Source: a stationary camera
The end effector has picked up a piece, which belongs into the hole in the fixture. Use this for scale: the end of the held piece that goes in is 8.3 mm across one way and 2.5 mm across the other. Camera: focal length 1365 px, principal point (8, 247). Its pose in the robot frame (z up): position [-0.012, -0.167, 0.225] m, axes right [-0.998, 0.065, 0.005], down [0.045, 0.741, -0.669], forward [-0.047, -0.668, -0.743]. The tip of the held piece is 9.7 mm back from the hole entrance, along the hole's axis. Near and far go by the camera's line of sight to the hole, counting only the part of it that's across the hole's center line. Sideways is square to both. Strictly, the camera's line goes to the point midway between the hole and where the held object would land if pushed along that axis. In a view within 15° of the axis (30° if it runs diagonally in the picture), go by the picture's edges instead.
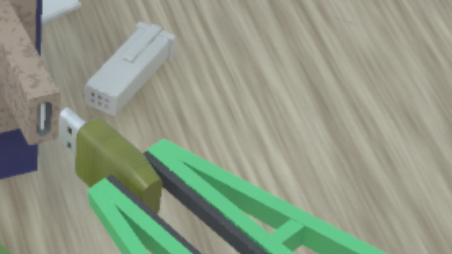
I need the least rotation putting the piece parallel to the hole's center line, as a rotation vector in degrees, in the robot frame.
[0, 0, -18]
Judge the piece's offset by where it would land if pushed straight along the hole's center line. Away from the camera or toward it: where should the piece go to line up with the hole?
Away from it
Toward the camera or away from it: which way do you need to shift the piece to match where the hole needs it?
Away
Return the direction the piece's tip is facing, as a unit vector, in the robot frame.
[0.55, -0.84, 0.00]
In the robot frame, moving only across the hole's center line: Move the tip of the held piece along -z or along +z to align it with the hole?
-z
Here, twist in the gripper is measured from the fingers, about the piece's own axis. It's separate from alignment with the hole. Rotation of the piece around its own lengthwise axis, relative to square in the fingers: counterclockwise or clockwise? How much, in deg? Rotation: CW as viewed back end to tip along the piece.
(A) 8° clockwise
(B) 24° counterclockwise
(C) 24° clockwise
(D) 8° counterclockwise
A
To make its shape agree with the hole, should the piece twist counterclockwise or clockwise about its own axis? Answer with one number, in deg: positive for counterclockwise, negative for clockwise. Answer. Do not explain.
-1
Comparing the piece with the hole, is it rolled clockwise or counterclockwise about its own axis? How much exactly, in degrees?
Counterclockwise, 1°
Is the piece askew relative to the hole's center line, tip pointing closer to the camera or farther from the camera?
Closer
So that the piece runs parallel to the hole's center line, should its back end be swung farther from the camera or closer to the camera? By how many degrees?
Closer, 7°
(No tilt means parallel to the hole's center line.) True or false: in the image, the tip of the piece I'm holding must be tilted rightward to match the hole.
True
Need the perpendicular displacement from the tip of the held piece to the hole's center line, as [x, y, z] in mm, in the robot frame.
[0.0, 0.0, -7.1]
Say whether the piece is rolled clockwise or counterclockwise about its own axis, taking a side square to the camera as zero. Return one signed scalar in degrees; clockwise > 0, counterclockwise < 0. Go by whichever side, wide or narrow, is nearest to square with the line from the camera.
34
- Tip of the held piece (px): (63, 124)
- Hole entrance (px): (44, 119)
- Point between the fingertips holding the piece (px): (126, 171)
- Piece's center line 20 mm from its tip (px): (135, 188)
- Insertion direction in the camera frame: [-0.32, -0.70, 0.63]
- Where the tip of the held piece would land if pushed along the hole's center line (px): (45, 90)
